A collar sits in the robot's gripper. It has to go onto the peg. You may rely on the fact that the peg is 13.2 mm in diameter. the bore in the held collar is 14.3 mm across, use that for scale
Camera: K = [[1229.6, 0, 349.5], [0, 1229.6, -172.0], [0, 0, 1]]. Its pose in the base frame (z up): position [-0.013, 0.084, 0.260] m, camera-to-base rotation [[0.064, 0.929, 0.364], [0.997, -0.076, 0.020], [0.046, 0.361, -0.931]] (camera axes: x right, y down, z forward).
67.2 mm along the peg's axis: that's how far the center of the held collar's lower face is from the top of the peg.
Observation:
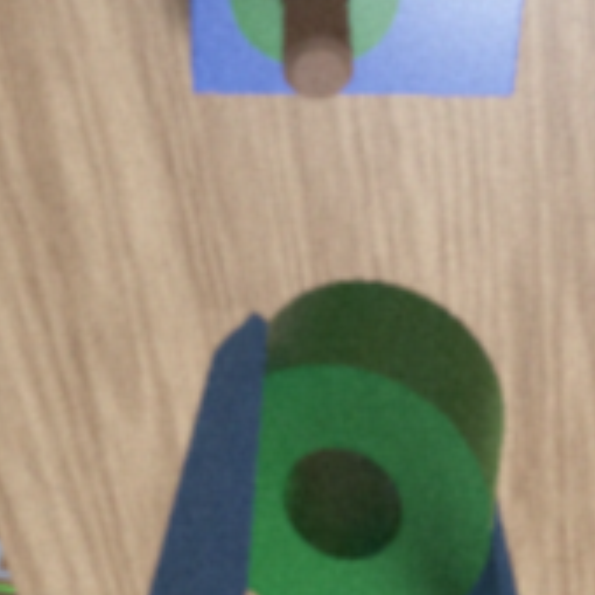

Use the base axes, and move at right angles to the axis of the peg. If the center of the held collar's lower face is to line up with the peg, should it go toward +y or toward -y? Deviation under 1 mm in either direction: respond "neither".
-y

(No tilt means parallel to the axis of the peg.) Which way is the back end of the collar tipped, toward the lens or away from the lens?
Toward the lens

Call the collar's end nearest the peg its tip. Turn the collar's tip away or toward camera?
toward

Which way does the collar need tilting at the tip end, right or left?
Left

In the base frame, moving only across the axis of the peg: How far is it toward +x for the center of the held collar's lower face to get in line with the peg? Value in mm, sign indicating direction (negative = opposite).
-7.7

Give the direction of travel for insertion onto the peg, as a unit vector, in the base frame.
[0.00, 0.00, -1.00]

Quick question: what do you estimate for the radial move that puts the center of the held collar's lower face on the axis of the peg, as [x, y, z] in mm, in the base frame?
[-7.7, -5.2, 0.0]

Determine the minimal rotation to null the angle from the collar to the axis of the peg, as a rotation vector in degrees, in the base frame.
[-14, 14, 0]

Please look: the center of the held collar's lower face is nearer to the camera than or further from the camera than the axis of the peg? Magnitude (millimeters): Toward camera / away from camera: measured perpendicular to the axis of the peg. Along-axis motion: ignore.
7.6 mm further

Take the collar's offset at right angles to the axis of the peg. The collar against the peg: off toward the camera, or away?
away

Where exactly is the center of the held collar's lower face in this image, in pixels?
(373, 401)

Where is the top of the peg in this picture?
(318, 73)

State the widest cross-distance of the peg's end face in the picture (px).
54

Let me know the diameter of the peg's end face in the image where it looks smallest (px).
46

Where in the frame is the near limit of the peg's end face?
(316, 50)

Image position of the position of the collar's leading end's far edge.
(373, 521)

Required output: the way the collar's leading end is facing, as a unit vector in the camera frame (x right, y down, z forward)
[0.20, -0.14, 0.97]

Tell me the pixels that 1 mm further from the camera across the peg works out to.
4.8

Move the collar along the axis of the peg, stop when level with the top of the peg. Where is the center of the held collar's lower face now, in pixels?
(350, 107)

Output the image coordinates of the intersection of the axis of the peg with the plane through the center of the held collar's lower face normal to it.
(329, 359)
